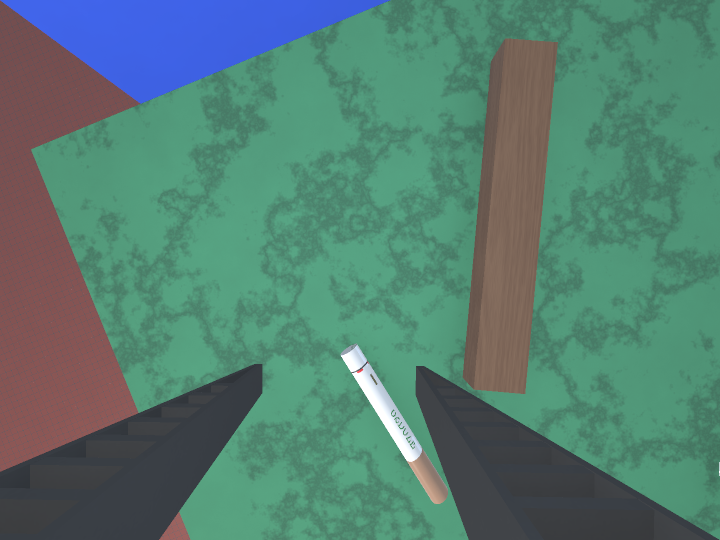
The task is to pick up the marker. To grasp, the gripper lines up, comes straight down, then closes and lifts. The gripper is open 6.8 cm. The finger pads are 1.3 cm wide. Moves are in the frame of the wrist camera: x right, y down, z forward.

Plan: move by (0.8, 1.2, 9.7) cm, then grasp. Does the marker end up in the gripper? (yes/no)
no

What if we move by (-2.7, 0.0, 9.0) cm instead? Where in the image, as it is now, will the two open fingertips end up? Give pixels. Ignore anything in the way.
(271, 330) and (356, 331)

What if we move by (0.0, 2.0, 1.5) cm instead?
(274, 405) and (409, 407)
